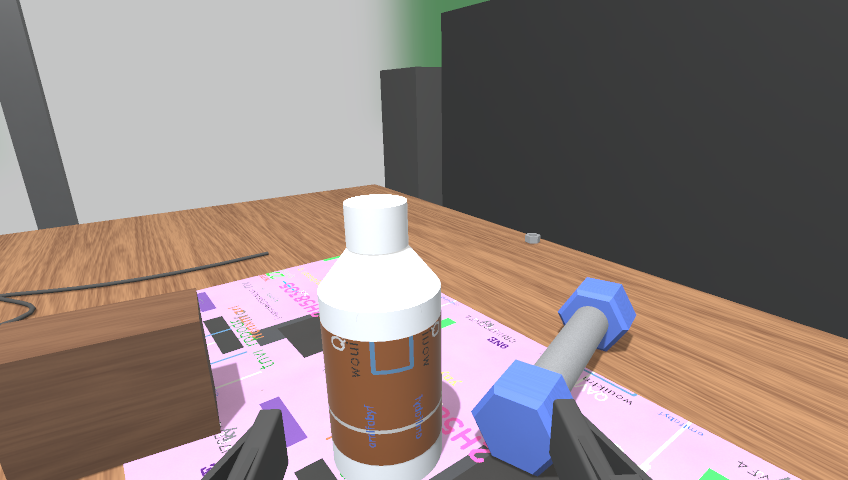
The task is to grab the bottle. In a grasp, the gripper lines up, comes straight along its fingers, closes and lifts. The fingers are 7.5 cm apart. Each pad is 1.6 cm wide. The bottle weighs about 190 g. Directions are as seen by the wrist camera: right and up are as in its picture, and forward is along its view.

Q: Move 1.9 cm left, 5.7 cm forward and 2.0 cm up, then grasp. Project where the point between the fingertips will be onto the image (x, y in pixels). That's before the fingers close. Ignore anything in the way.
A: [374, 324]

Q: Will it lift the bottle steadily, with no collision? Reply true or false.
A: false

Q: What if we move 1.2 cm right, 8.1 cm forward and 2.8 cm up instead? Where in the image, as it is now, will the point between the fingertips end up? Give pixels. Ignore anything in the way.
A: [446, 296]

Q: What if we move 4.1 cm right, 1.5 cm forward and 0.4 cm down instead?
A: [547, 423]

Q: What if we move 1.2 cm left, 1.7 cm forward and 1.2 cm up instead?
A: [383, 370]

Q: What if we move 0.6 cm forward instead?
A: [419, 422]

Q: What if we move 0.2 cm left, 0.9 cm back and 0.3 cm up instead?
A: [410, 435]

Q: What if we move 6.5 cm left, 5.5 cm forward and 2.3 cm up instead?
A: [260, 316]

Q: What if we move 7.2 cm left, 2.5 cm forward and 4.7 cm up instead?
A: [207, 262]

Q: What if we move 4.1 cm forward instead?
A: [420, 384]
